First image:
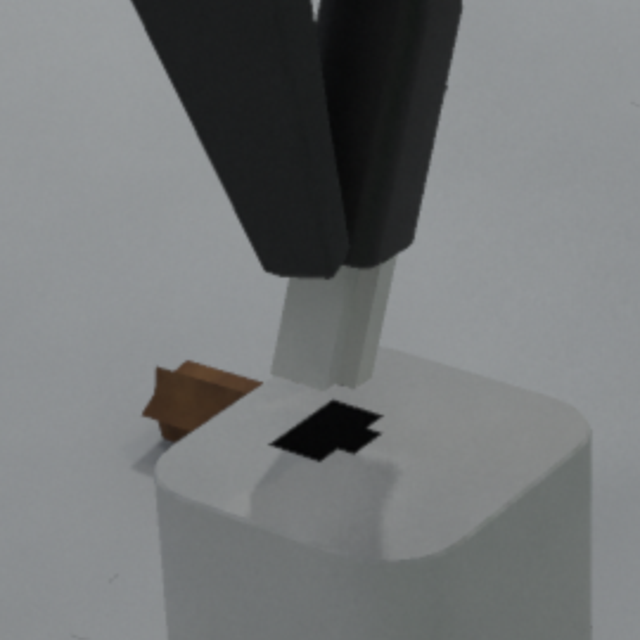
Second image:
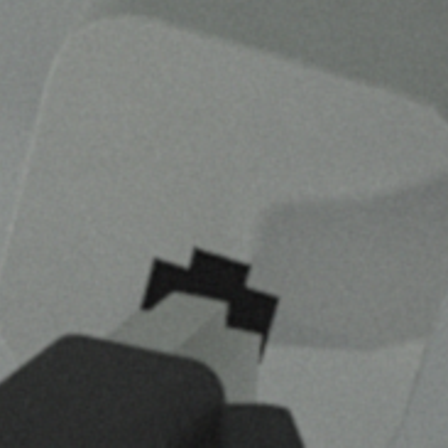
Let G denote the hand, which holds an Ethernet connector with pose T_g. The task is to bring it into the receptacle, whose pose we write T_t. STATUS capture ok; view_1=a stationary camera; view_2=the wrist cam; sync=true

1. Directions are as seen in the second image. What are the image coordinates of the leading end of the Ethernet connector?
[197, 357]
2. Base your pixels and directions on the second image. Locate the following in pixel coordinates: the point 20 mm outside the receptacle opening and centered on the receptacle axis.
[181, 427]
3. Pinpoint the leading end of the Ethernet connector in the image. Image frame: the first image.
[317, 371]
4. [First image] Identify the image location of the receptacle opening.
[326, 430]
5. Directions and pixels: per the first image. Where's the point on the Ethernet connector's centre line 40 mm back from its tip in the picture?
[388, 22]
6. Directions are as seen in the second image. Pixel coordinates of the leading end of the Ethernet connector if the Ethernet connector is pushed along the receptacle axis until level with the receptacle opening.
[205, 318]
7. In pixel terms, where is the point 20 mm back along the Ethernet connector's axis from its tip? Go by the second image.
[110, 439]
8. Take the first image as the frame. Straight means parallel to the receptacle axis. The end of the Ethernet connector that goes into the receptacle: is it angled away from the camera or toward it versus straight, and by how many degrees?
Toward the camera, 9°
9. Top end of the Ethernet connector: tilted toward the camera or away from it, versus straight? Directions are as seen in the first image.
Away
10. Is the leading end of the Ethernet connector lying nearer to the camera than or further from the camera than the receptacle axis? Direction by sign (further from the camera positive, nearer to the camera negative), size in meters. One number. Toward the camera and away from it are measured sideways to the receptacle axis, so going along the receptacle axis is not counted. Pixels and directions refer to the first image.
0.0004
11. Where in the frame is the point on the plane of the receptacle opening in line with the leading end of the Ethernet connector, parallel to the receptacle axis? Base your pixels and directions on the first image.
[320, 428]
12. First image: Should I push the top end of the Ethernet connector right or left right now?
Left
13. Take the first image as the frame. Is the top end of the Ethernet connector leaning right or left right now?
Right
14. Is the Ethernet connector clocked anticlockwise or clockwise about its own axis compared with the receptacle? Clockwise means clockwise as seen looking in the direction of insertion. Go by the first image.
anticlockwise
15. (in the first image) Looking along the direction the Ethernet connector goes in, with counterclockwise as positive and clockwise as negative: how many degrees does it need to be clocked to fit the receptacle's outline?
-13°
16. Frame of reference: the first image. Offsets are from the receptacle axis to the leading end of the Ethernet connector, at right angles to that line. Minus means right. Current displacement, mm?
0.6 mm
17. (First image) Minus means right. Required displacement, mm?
-0.6 mm
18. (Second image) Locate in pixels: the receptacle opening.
[207, 310]
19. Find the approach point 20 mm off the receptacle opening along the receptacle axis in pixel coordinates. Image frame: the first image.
[318, 270]
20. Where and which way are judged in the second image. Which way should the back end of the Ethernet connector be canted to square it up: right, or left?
It should be canted right.
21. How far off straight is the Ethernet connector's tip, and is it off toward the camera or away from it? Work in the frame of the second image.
6°, away from the camera
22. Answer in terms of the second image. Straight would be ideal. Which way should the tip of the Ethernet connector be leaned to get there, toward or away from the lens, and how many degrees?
Toward the lens, 6°
